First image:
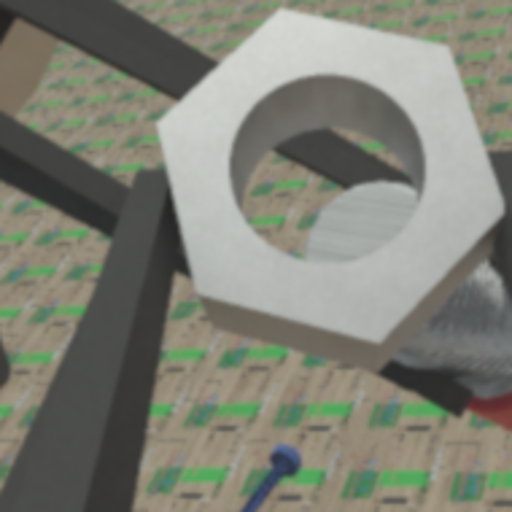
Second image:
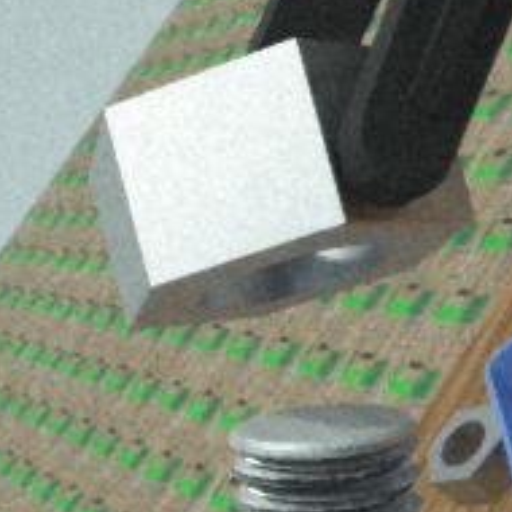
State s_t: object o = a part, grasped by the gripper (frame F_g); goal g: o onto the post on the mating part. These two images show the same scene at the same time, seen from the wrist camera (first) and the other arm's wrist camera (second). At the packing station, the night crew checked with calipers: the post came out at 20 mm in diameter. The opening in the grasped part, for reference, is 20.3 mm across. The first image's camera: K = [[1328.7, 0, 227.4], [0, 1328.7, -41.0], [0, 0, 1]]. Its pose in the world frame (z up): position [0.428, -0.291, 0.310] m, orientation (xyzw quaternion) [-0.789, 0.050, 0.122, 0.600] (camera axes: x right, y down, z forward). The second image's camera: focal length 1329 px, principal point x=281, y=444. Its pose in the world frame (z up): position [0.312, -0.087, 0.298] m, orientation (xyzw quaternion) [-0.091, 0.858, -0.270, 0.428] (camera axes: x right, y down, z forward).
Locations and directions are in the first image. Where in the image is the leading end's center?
x=329, y=212

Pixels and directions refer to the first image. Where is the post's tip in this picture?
x=374, y=257

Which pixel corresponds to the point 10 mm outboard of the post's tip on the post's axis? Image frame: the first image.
x=346, y=238

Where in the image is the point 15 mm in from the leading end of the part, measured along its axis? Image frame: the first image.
x=327, y=171

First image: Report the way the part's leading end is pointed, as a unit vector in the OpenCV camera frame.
[0.09, 0.45, 0.89]

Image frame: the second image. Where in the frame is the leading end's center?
x=296, y=278

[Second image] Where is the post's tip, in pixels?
x=321, y=422

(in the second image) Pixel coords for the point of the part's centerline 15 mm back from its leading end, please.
x=257, y=134

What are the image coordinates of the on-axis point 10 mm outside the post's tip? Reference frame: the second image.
x=314, y=325

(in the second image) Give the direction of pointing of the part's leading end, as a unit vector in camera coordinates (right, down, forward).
[0.26, 0.96, -0.06]

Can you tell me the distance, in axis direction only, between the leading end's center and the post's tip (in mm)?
15.0 mm

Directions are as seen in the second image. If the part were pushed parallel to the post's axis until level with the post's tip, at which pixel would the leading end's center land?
x=307, y=425

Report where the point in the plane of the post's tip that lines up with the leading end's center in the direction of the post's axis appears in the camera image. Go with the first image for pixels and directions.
x=372, y=243

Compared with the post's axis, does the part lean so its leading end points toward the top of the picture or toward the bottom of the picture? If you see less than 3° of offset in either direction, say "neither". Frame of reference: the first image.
neither

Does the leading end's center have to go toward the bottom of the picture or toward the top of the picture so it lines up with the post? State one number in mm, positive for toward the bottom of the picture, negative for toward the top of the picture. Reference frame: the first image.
1.8

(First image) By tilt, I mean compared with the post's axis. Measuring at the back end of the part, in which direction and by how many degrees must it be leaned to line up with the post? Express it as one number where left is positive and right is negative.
+20°

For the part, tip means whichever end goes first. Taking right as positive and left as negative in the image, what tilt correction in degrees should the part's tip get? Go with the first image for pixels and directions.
20°

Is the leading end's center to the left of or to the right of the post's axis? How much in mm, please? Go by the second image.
left, 1.5 mm

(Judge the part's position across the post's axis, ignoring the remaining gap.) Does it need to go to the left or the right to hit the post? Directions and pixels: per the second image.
right
